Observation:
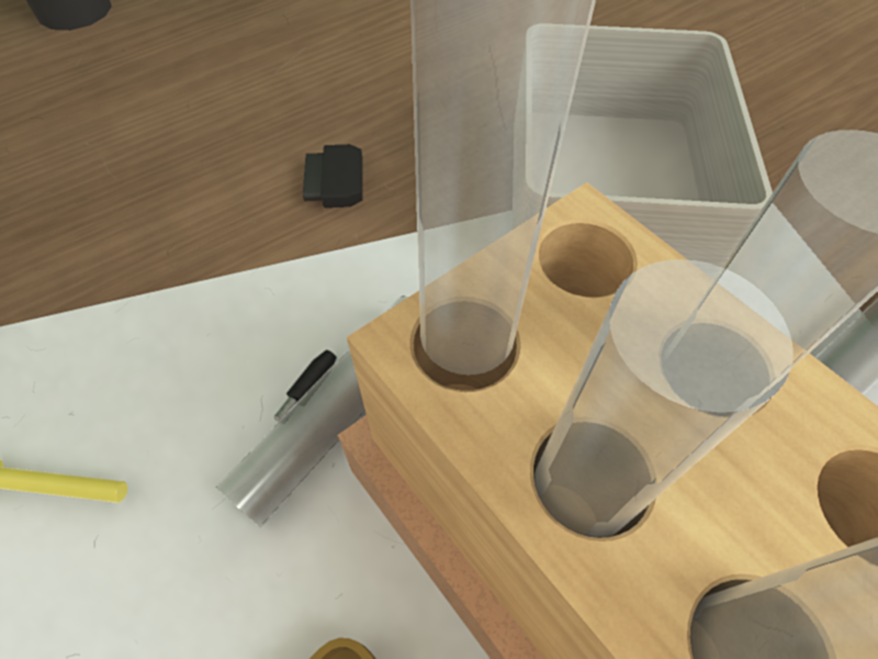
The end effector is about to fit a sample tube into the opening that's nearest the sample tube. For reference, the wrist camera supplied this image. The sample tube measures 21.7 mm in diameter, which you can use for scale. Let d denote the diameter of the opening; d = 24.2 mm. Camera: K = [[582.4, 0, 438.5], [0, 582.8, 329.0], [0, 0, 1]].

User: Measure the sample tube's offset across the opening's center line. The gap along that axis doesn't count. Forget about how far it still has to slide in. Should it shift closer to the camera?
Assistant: Yes
